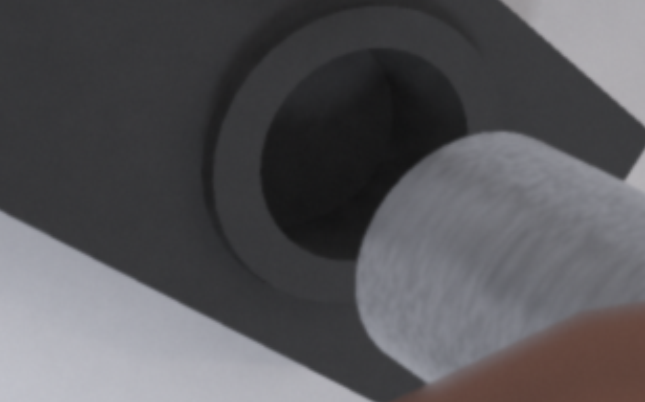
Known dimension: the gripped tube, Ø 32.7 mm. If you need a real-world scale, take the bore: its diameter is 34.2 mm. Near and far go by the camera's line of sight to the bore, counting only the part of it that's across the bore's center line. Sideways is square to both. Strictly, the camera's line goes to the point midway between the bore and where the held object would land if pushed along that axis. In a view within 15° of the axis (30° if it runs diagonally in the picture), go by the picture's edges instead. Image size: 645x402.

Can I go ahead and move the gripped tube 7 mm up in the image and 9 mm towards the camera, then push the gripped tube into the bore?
No. That move goes the wrong way. Tilt the gripped tube's rear end 4° up in the image and 2° towards the camera, pivoting on its tip. Move the gripped tube 7 mm up in the image and 9 mm away from the camera. Then guide it straight in.
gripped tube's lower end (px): (475, 251)
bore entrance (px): (370, 154)
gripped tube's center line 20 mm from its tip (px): (567, 305)
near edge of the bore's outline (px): (275, 113)
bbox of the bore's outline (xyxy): [260, 48, 467, 260]
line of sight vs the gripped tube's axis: 40°
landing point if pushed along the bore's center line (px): (302, 175)
